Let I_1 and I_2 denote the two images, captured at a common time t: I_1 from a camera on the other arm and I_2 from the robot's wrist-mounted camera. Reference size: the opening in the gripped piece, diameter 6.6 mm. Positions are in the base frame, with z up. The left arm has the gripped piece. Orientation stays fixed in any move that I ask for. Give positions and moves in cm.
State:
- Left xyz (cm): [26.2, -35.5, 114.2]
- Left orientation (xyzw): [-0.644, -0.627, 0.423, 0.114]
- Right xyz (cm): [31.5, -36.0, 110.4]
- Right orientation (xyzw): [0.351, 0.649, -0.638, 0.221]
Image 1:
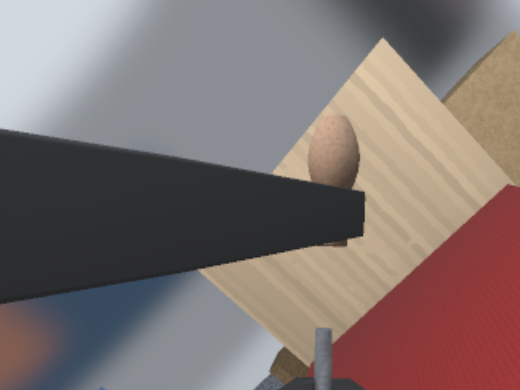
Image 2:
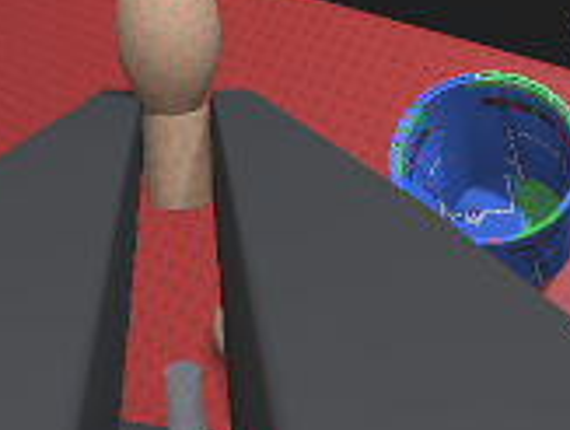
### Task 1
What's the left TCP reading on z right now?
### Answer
114.2
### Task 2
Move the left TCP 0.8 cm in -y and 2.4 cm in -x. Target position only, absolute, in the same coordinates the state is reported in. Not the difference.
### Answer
[23.8, -36.3, 114.2]
